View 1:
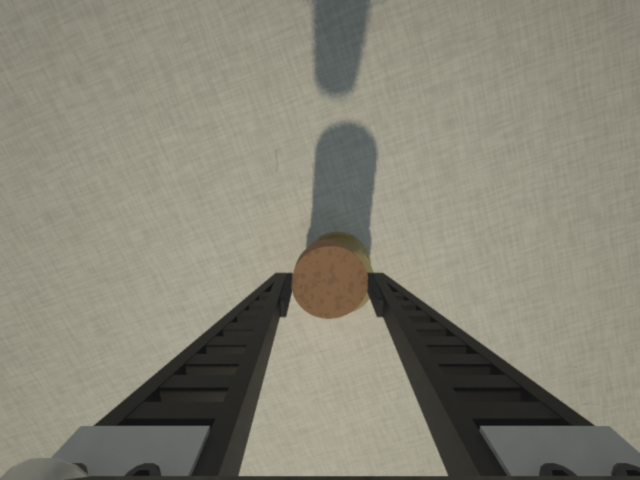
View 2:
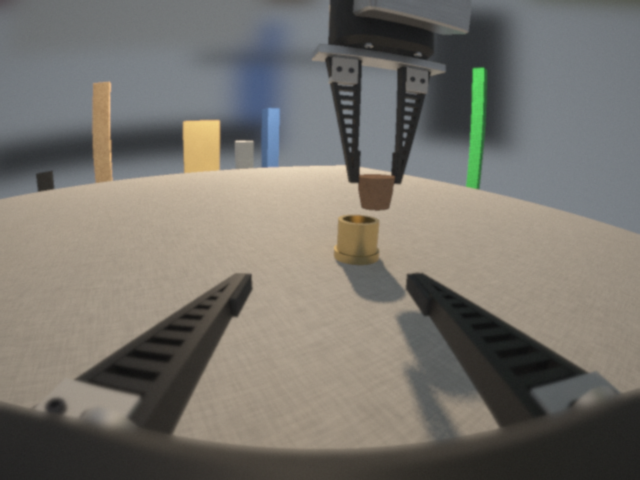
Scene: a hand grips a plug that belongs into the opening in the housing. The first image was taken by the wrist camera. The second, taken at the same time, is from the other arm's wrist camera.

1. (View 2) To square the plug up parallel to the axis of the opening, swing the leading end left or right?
Left

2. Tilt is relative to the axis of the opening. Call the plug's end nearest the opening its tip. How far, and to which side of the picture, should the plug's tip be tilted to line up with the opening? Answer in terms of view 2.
2.5° to the left

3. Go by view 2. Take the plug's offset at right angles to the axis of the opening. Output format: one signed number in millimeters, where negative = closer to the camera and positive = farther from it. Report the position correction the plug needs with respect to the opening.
9.3

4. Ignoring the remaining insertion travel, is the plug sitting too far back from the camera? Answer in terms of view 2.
No.

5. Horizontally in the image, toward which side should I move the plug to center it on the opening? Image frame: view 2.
The left.

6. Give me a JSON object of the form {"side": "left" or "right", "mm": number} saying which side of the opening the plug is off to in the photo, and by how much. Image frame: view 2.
{"side": "right", "mm": 11.3}
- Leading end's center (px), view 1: (325, 263)
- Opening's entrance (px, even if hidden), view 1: (340, 282)
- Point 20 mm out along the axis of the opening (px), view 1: (344, 301)
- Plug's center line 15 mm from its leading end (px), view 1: (328, 276)
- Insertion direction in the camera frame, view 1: [0.00, -0.23, 0.97]
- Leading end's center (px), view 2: (375, 207)
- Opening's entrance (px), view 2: (358, 219)
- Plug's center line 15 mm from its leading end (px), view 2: (375, 186)
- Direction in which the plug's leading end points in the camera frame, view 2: [0.02, 0.95, 0.32]
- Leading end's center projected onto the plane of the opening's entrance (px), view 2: (374, 223)
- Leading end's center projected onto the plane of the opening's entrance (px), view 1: (325, 255)
